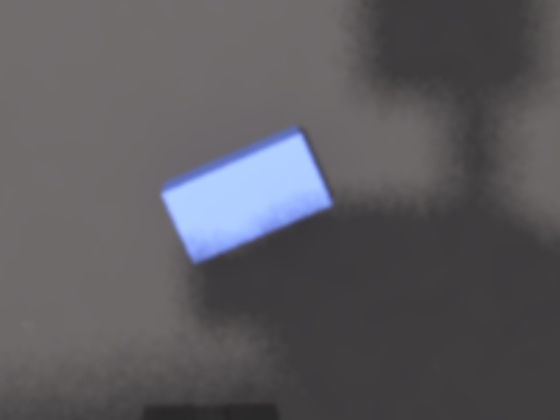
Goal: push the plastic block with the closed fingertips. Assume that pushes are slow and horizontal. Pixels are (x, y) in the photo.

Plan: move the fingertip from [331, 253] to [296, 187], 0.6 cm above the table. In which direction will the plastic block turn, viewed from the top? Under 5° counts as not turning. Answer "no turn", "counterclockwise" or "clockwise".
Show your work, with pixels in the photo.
In the photo, it goes mostly up.
The center of mass is at [246, 193].
The push's line passes right of the center of mass.
Pushing up, right of the center of mass, turns it counterclockwise.
Answer: counterclockwise
